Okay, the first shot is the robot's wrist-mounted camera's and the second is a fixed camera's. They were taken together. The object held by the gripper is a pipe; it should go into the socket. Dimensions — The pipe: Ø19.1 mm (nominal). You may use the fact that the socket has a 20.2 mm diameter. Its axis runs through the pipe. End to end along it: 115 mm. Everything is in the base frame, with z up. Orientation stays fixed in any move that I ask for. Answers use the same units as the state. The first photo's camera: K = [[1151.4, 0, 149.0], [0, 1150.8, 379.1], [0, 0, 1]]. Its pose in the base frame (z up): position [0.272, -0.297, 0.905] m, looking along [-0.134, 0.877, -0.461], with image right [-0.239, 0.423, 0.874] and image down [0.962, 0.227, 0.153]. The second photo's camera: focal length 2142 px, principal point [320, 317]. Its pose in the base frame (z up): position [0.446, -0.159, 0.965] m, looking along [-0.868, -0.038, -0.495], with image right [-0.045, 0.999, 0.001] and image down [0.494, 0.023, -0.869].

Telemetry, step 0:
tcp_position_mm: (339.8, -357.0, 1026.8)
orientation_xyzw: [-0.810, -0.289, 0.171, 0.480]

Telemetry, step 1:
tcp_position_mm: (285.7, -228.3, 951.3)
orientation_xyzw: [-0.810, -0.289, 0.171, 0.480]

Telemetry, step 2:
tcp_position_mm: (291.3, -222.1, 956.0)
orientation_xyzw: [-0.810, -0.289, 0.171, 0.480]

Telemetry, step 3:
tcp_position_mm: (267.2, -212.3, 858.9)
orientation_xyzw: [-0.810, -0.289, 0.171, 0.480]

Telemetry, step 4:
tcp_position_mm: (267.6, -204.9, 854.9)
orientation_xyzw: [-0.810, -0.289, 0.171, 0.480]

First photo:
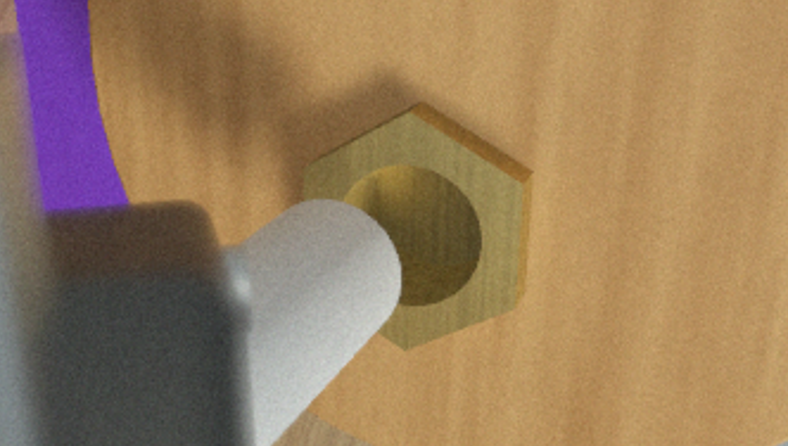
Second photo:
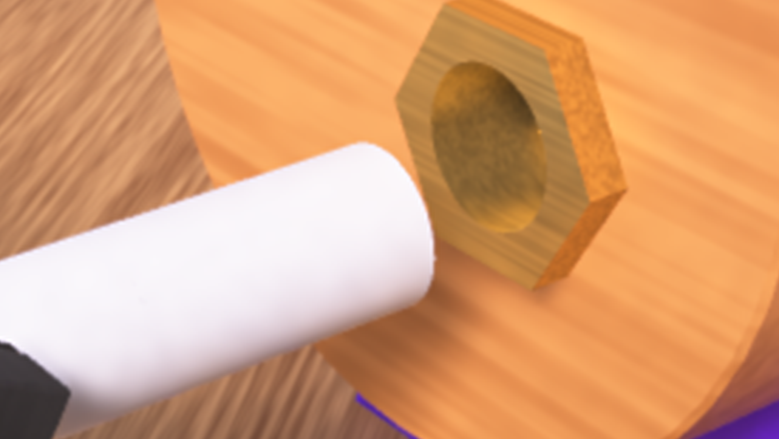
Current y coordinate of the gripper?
-204.9
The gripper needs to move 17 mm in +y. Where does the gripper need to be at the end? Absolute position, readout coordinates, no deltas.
(267.6, -187.9, 854.9)
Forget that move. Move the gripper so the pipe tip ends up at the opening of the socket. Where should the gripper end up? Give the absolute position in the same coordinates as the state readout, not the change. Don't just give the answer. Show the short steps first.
Now at (267.6, -204.9, 854.9)
Move by (-9.3, 11.8, 5.5)
x: 267.6 - 9.3 = 258.3
y: -204.9 + 11.8 = -193.1
z: 854.9 + 5.5 = 860.4
Answer: (258.3, -193.1, 860.4)
